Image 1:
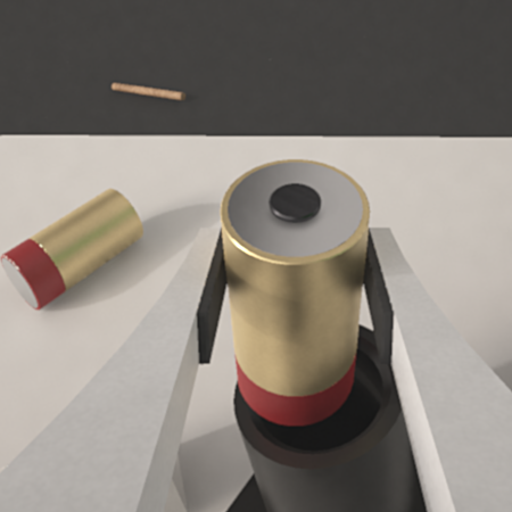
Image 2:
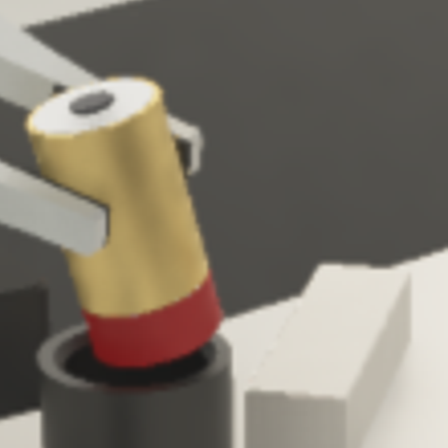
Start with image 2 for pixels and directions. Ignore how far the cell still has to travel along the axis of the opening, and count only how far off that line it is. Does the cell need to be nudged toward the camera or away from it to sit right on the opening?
Toward it
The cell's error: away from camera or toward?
Away from the camera.
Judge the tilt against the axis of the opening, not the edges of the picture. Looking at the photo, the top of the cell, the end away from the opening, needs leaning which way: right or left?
right
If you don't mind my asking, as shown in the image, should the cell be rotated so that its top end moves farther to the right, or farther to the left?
Its top end should move 13° farther to the right.
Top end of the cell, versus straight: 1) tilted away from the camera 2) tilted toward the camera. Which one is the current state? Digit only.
2
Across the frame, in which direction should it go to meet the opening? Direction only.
left
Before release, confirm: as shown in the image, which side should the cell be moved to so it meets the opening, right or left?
Left
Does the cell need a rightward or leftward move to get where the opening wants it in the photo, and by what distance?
Leftward, 5 mm
